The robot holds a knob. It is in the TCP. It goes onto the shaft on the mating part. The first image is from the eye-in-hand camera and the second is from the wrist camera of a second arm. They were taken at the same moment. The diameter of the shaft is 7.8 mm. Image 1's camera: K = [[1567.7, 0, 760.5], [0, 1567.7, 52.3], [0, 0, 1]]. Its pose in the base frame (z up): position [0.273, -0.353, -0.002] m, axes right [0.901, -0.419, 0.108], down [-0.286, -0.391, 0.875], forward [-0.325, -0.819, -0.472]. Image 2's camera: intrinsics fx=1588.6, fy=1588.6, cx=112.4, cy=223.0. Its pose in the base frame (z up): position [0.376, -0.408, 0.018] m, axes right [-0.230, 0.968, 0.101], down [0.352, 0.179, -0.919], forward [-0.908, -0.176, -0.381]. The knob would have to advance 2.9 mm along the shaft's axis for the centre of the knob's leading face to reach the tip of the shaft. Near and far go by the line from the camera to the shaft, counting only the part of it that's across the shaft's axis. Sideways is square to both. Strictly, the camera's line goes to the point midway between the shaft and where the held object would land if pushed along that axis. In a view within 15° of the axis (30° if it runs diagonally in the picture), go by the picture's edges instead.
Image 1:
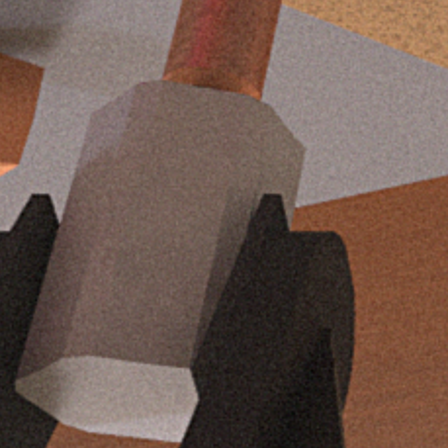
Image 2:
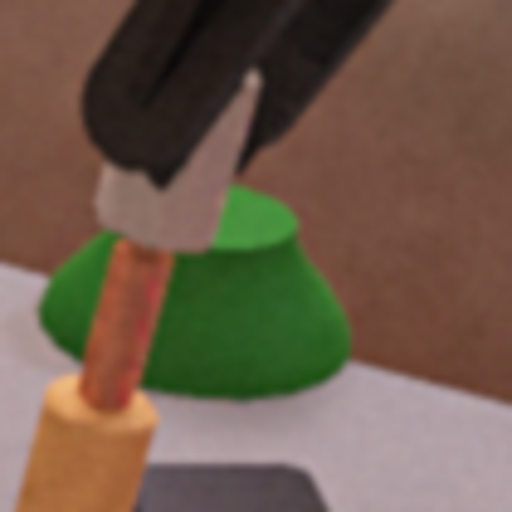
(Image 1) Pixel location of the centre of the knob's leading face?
(200, 134)
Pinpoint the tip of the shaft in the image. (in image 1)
(208, 104)
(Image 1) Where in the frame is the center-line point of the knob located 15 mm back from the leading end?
(159, 308)
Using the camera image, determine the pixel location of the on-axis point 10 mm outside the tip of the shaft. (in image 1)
(182, 214)
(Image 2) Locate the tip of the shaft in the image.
(146, 245)
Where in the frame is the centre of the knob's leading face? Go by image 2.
(152, 225)
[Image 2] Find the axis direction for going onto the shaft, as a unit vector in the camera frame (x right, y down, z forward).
[-0.24, 0.90, 0.35]
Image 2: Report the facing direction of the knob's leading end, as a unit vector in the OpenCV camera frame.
[-0.25, 0.90, 0.35]
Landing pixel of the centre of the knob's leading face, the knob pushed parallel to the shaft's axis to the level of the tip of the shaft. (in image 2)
(147, 246)
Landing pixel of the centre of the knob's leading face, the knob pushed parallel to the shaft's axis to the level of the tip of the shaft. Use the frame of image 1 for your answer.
(208, 103)
